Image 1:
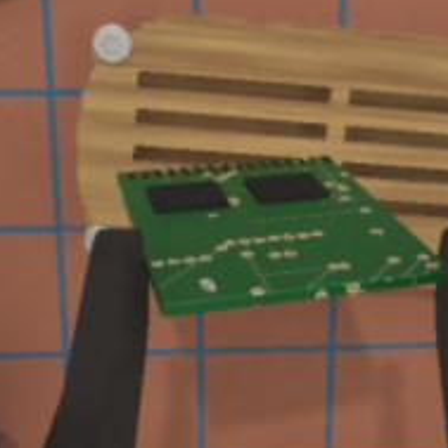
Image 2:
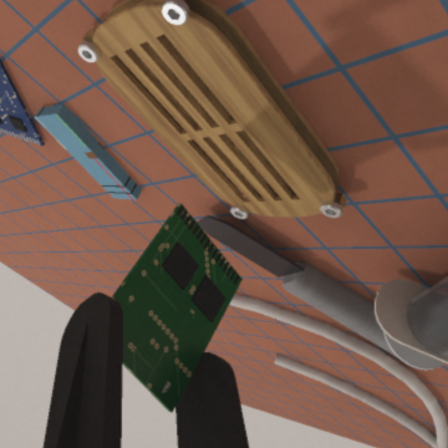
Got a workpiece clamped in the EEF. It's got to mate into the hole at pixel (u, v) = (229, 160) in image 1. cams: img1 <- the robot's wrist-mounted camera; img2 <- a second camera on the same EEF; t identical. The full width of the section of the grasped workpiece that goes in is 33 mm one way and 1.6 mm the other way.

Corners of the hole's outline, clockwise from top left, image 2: (217, 135), (225, 133), (283, 200), (274, 200)
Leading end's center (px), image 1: (225, 168)
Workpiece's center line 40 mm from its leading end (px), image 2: (141, 356)
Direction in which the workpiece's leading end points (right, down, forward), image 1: [-0.27, -0.32, 0.91]
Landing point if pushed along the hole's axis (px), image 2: (240, 173)
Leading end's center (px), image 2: (211, 242)
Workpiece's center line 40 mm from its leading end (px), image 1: (301, 275)
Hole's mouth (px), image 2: (251, 169)
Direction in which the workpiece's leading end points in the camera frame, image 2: [0.51, -0.62, 0.60]
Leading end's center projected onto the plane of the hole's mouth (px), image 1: (222, 128)
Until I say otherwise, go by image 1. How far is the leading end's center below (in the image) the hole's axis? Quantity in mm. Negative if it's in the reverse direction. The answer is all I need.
-6.1
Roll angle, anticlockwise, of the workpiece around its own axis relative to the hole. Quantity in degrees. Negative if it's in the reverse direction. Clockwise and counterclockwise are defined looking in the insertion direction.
6
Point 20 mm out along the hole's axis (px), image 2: (230, 221)
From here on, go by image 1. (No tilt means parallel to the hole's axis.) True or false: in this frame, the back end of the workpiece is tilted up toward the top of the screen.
False
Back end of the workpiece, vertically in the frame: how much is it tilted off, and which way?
2°, down
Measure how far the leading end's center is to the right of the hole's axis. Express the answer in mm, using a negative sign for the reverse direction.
-1.1
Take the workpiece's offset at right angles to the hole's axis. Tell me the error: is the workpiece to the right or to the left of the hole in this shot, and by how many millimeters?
To the left, 1.1 millimeters
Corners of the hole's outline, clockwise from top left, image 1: (133, 144), (323, 159), (321, 176), (132, 162)
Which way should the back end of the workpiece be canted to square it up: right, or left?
It should be canted left.
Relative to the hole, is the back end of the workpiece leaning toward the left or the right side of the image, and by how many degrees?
Toward the right side, 11 degrees
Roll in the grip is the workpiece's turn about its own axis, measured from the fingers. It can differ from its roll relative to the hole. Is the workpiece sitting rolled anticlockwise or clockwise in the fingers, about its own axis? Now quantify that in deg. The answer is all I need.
0°
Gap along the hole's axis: 26.5 mm
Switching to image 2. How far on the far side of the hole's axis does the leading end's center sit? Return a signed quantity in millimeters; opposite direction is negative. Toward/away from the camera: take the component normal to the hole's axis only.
5.5
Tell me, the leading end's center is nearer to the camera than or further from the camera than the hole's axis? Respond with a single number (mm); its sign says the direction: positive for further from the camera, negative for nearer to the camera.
5.5
